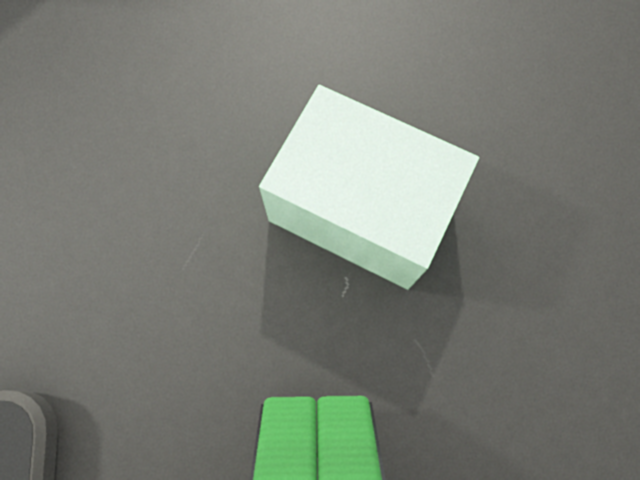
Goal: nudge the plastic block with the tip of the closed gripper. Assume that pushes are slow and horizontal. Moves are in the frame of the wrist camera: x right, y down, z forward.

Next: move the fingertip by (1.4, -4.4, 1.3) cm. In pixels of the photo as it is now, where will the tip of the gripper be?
(374, 221)

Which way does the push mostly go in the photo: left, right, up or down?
up

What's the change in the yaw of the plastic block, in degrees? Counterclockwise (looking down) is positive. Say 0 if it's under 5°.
28
